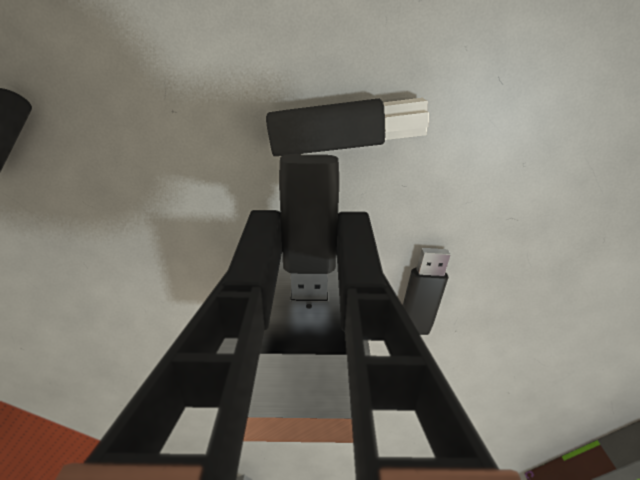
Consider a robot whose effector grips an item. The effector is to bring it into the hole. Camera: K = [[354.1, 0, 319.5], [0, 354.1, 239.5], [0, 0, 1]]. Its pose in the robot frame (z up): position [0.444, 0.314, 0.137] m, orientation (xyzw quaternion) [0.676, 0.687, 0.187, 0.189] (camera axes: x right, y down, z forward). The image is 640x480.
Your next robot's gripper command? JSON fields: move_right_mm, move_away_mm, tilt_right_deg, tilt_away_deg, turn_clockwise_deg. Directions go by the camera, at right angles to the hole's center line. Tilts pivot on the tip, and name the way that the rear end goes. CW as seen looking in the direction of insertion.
{"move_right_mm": 0.0, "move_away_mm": 0.0, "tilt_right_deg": 0, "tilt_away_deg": 0, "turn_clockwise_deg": 0}
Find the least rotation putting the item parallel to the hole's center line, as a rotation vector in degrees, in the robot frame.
[0, 0, 0]
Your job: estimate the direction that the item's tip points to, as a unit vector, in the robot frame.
[1.00, 0.00, 0.00]
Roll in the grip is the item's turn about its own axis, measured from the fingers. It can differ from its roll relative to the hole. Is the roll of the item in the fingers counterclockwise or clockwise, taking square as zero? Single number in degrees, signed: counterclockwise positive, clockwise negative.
0
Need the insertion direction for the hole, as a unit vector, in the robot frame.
[1.00, 0.00, 0.00]
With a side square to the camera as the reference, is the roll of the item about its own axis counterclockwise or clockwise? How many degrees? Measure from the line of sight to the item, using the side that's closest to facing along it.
Clockwise, 2°
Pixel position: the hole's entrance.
(309, 296)
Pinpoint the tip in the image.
(309, 295)
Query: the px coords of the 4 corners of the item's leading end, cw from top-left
(292, 291), (327, 291), (327, 300), (291, 299)
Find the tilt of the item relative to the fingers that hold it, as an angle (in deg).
90°
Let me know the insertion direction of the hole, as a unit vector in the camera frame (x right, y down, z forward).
[-0.01, 0.86, 0.51]
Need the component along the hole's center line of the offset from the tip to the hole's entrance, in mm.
0.1 mm
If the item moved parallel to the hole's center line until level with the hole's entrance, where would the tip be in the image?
(309, 296)
